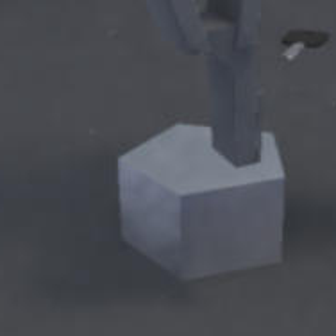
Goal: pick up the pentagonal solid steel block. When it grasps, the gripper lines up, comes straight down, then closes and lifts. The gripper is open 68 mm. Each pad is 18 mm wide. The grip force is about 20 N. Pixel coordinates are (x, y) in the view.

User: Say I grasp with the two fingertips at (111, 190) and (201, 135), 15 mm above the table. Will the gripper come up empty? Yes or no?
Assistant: Yes
